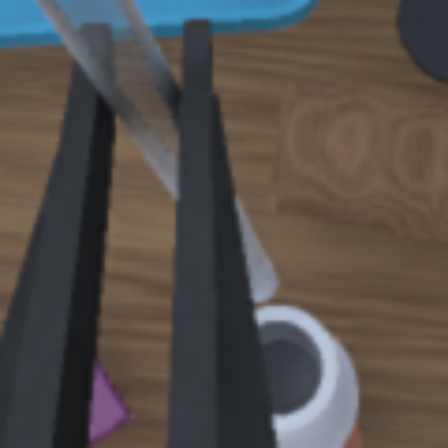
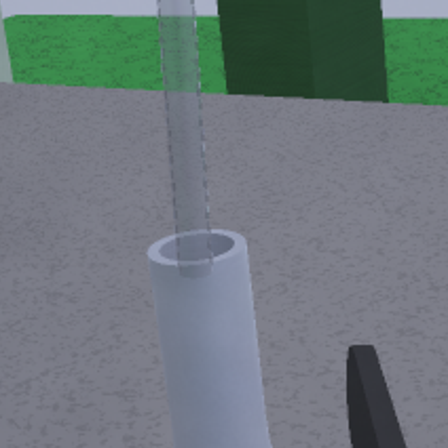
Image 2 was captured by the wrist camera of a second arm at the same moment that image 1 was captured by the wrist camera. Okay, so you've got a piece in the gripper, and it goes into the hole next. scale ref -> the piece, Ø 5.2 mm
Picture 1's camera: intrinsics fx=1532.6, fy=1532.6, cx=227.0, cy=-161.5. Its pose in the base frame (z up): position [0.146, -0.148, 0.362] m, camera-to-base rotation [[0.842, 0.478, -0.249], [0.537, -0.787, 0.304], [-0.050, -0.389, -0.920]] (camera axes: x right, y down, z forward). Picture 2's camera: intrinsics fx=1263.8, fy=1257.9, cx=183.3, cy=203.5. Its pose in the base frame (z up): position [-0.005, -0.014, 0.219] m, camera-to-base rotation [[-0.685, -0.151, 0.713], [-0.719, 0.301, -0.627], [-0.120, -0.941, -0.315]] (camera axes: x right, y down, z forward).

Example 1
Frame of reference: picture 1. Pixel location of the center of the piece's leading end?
[258, 282]
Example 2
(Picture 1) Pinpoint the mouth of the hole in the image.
[277, 367]
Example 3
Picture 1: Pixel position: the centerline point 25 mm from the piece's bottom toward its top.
[239, 251]
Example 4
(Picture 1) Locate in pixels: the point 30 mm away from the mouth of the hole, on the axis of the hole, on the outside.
[272, 348]
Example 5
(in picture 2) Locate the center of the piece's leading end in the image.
[195, 271]
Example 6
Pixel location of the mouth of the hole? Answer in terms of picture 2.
[196, 246]
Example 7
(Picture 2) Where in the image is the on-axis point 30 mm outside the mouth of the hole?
[173, 61]
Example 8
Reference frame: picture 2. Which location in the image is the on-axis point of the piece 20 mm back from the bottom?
[186, 144]
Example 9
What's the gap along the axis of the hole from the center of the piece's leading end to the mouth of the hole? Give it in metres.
0.0003 m
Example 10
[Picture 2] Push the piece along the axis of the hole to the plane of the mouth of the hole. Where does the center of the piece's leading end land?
[195, 273]
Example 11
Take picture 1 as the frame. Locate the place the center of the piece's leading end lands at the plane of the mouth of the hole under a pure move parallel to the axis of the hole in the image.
[258, 282]
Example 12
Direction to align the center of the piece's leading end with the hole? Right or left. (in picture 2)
right
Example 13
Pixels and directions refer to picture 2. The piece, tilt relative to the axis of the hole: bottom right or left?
left
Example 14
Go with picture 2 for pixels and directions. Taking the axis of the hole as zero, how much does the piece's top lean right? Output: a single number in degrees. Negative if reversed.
3
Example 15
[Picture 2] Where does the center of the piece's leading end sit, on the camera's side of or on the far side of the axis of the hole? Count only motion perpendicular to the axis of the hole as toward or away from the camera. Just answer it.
camera's side
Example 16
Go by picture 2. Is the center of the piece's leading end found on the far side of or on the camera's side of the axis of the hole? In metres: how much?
0.0111 m to the camera's side
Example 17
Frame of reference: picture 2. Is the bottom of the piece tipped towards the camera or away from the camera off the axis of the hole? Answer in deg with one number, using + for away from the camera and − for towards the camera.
2
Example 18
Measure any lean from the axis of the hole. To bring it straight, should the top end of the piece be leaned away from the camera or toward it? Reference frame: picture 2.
Lean it 2 degrees away from the camera.
